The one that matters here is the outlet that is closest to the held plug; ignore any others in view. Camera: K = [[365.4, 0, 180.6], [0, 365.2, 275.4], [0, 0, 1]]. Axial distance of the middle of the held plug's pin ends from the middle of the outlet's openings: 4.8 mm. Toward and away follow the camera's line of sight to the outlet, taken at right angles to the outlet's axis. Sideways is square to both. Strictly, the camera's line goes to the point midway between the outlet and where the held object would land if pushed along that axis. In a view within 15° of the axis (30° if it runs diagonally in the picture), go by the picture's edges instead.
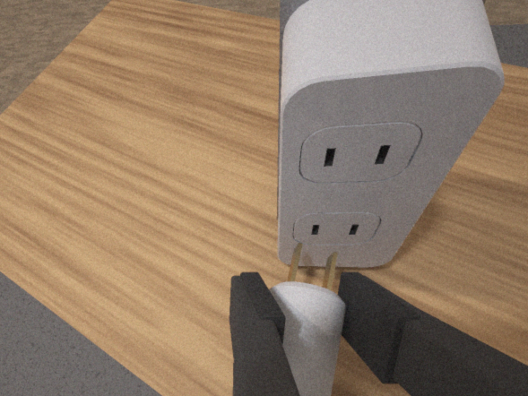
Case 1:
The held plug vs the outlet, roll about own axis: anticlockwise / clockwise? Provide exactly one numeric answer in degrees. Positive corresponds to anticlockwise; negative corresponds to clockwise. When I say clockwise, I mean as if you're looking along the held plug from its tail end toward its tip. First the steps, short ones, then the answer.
Across its tip, its midline runs from [296, 245] to [334, 255]
Matched to the outlet, that would run from [295, 246] to [335, 253]
So it's rolled about 13° clockwise
Final answer: -13

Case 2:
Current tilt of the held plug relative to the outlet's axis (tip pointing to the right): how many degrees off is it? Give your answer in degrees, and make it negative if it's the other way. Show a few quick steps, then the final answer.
Tip at [315, 250]
30 mm back along its center line: [299, 327]
If it were straight, that would be at [316, 328]
The difference has a component of 17.0 px to the left
At about 3.08 px/mm, that's 17.0 / 3.08 = 5.5 mm
Its tail end leans asin(5.5 / 30) = 11° that way, so its tip points to the right
Final answer: 11

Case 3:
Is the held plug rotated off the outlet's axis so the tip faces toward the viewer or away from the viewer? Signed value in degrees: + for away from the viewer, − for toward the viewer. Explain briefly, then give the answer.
Tip at [315, 250]
30 mm back along its center line: [299, 327]
If it were straight, that would be at [316, 328]
The difference has a component of 1.2 px away from the viewer
At about 0.83 px/mm, that's 1.2 / 0.83 = 1.4 mm
Its tail end leans asin(1.4 / 30) = 3° that way, so its tip points toward the viewer
Final answer: -3

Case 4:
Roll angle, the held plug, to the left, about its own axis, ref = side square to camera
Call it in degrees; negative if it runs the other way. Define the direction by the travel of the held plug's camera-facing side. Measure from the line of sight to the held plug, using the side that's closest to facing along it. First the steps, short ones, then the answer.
Across its tip, its midline runs from [296, 245] to [334, 255]
Square to the camera, that would run from [295, 247] to [335, 253]
So it's rolled about 13° to the right
Final answer: -13

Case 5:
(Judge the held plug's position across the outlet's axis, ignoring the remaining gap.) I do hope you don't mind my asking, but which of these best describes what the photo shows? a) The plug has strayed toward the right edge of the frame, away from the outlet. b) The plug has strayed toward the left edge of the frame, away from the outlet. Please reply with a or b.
b

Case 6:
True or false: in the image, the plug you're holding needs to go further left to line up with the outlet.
False

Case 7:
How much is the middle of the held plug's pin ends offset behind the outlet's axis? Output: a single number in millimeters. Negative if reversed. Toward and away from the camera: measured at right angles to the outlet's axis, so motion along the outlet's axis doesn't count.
5.7

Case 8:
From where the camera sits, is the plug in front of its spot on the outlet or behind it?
behind

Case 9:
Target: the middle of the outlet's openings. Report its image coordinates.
[334, 229]

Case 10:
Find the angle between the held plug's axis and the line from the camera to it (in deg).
66°

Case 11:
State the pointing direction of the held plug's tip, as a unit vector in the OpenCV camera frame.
[0.28, -0.92, 0.27]

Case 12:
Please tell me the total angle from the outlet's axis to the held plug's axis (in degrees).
11°

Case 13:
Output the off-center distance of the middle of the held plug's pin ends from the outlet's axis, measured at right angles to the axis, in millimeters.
8.6 mm
